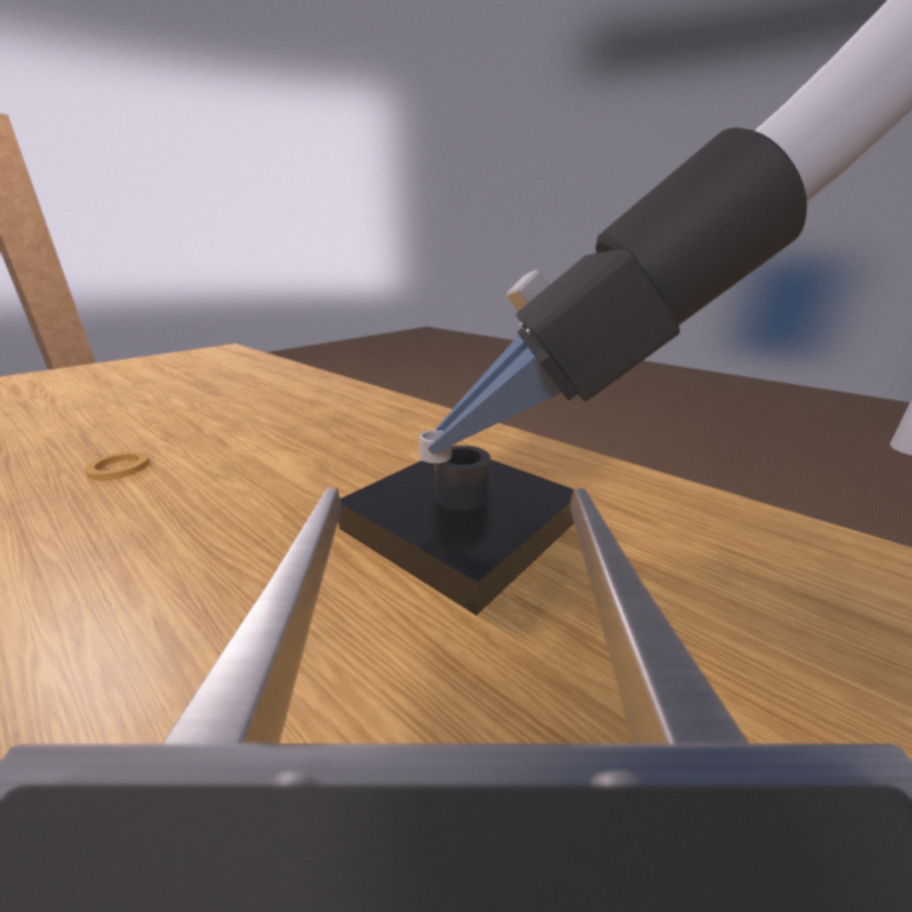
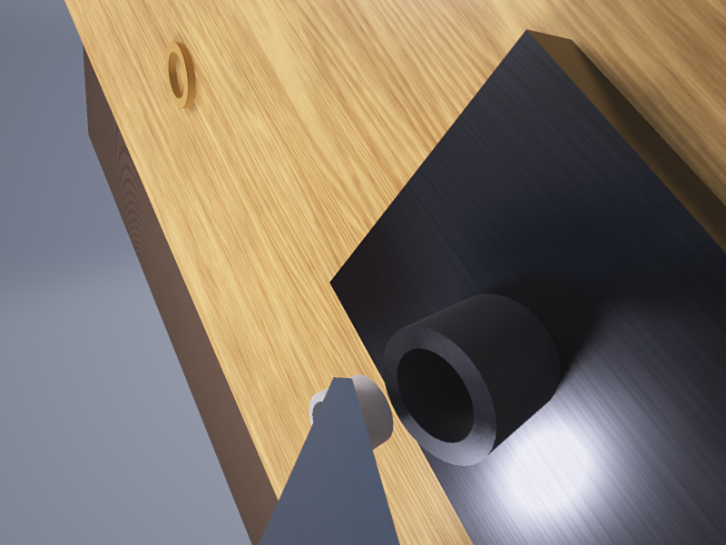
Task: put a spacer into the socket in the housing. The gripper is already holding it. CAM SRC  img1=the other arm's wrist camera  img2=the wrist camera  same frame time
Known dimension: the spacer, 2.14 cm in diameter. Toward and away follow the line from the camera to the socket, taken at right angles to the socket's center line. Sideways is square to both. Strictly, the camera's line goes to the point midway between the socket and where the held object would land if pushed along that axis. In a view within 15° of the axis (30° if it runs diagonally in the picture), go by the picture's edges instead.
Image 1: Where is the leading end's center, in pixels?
[435, 456]
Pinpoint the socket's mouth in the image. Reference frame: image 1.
[462, 456]
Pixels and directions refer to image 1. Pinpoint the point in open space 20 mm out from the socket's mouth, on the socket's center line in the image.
[463, 429]
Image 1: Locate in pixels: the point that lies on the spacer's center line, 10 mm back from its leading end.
[435, 442]
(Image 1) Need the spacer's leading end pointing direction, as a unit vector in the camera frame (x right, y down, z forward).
[-0.03, 0.92, 0.39]
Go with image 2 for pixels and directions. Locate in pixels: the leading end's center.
[368, 408]
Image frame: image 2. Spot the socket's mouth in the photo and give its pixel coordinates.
[432, 395]
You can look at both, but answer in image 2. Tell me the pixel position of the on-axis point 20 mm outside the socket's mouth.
[377, 430]
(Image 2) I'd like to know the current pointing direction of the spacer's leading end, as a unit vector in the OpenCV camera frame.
[0.74, -0.21, 0.64]
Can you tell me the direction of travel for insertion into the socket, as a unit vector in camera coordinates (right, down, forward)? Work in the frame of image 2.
[0.76, -0.24, 0.61]
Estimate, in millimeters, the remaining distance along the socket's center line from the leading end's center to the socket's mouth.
6 mm
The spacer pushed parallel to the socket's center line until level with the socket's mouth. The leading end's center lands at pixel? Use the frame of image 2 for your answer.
[383, 399]
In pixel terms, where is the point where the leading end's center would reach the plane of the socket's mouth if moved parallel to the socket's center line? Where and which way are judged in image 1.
[435, 464]
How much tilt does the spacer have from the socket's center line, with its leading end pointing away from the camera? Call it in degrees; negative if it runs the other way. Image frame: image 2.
+2.6
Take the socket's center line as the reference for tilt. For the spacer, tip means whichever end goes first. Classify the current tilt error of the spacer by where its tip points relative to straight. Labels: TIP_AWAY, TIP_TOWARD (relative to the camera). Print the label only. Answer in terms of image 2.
TIP_AWAY
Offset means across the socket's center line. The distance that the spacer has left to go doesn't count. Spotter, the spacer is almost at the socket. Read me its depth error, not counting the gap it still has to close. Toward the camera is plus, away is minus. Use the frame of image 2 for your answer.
-22 mm
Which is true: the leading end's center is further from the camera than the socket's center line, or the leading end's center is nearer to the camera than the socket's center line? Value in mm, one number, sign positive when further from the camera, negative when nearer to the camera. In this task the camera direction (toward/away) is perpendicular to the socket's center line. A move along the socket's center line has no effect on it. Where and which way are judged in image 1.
-13
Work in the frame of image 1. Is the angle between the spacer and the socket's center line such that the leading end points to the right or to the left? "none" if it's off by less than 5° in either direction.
none
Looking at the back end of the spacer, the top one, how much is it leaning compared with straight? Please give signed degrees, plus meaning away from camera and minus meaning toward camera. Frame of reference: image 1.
+2.3°
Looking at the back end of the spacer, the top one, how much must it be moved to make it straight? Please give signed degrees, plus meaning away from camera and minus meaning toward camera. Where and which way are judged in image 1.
-2.3°
